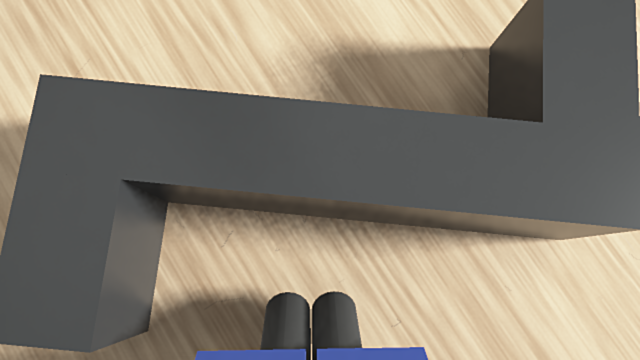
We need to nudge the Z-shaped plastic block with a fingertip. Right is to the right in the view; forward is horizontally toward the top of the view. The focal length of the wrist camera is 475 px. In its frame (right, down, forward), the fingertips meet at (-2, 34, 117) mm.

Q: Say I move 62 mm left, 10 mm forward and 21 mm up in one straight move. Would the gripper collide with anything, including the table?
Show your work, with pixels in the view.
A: Path of the gripper's tip: (311, 318) to (5, 278)
Height above the table: 10 mm to 31 mm
After 27 mm, a finger hits the Z-shaped plastic block at (88, 352).
Answer: Yes.
